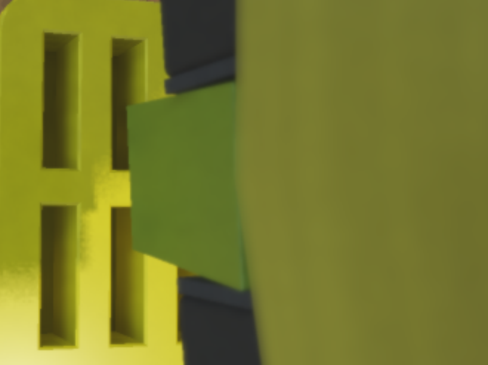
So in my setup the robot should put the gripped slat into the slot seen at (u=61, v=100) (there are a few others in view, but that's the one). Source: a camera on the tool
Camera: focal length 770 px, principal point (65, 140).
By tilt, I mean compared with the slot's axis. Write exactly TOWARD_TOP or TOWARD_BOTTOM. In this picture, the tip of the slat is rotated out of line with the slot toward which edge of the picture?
TOWARD_TOP
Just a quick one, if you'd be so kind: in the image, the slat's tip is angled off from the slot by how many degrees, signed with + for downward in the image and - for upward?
-3°
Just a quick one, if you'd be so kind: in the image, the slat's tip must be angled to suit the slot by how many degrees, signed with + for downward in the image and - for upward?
+3°
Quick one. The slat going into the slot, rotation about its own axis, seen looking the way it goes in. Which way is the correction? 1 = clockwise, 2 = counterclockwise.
1
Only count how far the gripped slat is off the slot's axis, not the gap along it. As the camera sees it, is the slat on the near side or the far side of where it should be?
the far side
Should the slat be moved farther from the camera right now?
No
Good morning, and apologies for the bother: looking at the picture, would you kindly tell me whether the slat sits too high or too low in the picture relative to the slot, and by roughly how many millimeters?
Too low, by 17.1 mm
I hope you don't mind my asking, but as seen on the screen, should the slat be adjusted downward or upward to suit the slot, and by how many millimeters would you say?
Upward, 17.1 mm
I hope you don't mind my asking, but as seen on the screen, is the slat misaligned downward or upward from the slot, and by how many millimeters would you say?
Downward, 17.1 mm
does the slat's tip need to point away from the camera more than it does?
no
